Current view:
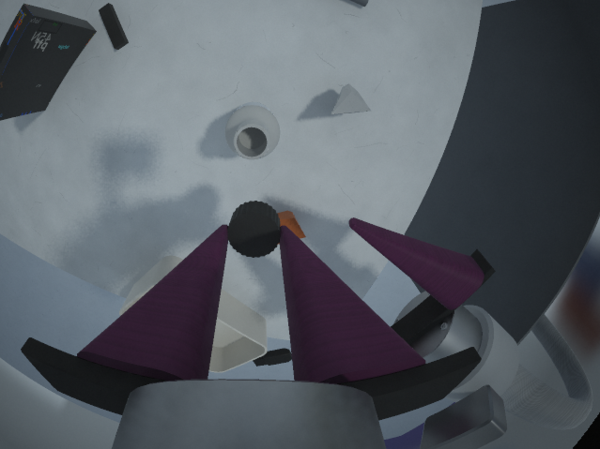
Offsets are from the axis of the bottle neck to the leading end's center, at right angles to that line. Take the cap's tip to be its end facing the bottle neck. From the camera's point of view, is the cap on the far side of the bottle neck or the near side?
The far side

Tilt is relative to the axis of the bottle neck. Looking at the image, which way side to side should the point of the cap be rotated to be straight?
Left

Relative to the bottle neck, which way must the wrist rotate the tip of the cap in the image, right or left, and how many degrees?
Left, 4 degrees

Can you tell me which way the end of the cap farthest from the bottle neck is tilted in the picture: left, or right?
Left

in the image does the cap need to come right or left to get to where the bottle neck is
left
